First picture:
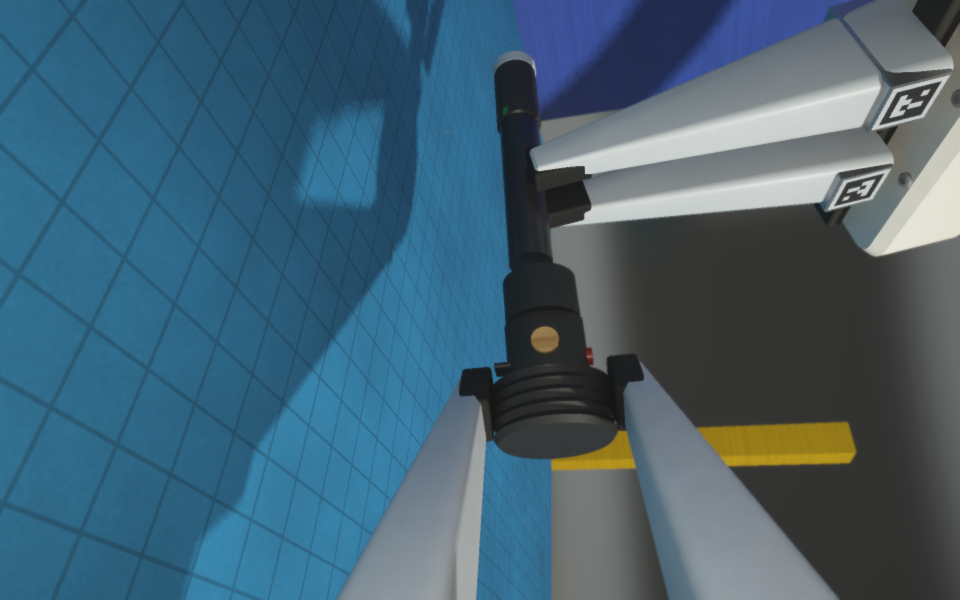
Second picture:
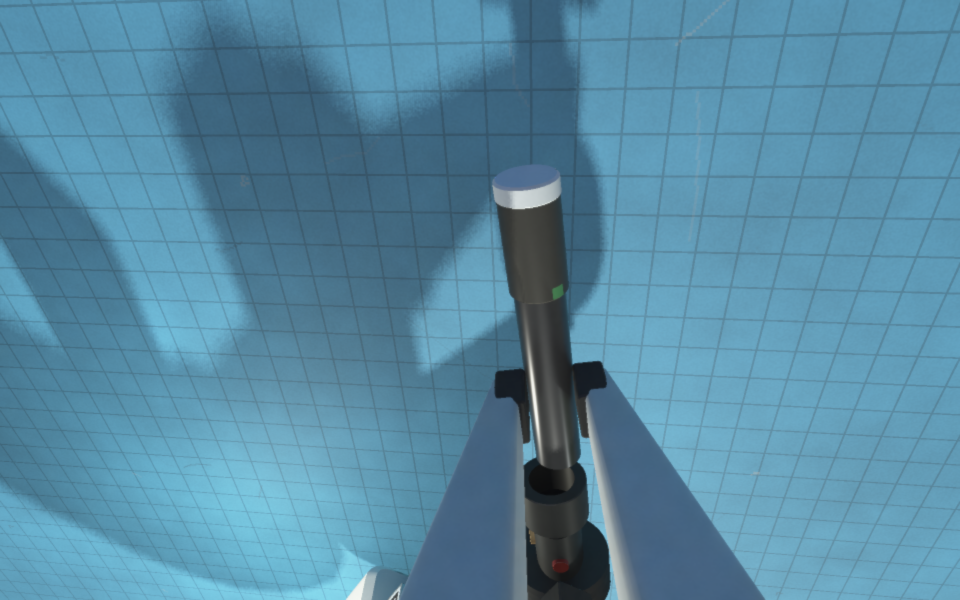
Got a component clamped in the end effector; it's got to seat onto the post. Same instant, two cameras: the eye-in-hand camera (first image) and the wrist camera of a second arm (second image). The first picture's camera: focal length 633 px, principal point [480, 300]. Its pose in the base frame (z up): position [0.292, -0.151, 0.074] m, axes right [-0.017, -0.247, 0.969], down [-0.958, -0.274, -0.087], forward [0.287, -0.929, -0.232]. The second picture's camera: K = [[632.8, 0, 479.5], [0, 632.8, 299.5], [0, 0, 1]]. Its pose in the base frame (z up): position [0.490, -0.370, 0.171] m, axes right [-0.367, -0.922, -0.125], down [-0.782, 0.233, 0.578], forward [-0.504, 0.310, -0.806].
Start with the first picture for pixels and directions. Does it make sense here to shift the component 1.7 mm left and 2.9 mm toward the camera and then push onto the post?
Not yet. That move goes the wrong way. Move the component 1.7 mm left and 2.9 mm away from the camera. Then slide it straight on.
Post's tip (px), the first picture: [531, 264]
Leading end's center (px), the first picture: [538, 281]
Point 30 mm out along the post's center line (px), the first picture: [539, 357]
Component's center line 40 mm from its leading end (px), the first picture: [553, 416]
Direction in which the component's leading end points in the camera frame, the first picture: [-0.05, -0.86, 0.51]
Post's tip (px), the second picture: [558, 452]
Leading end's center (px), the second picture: [551, 478]
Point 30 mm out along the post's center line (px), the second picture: [566, 523]
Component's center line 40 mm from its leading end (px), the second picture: [561, 567]
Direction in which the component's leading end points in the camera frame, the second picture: [-0.14, -0.86, -0.49]
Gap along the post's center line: 8.0 mm
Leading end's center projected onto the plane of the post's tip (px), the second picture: [548, 458]
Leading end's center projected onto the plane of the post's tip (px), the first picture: [536, 258]
